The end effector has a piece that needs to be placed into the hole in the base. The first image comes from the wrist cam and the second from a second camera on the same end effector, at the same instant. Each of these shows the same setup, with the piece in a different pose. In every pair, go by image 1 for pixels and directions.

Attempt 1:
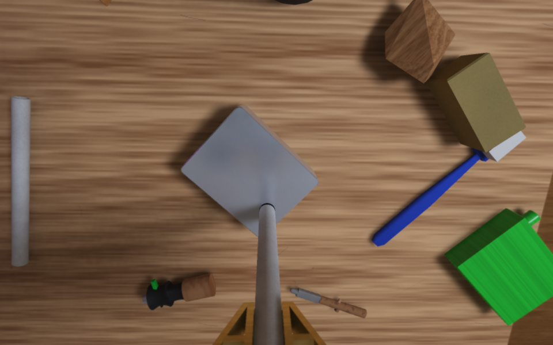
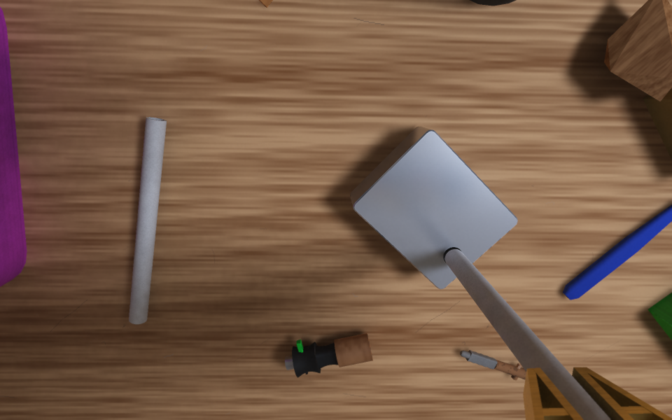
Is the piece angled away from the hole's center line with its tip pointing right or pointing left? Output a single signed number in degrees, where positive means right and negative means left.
0.0
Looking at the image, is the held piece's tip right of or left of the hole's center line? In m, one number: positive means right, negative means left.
0.000
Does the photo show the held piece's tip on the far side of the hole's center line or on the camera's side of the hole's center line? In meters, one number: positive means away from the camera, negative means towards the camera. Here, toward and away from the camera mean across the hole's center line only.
0.000
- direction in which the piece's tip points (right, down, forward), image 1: [-0.02, -0.27, 0.96]

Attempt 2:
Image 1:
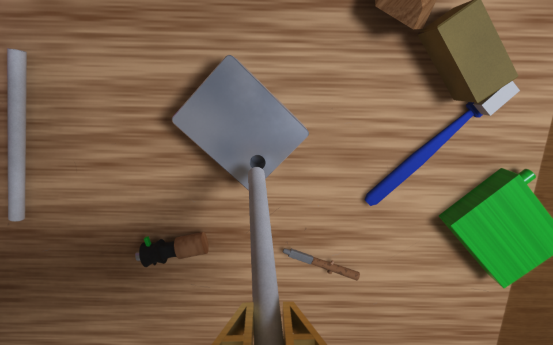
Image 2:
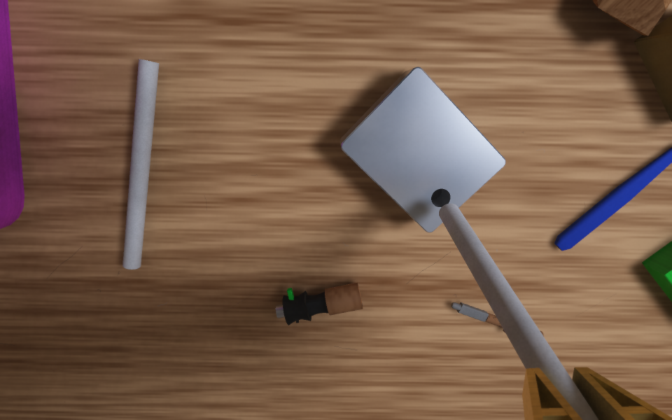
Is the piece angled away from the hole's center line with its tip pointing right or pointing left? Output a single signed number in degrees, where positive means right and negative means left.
-4.8
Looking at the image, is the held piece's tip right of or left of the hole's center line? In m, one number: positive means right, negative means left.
0.000
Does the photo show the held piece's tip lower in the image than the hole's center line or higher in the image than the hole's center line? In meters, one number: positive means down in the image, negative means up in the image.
0.003
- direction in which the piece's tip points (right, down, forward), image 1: [-0.09, -0.53, 0.84]
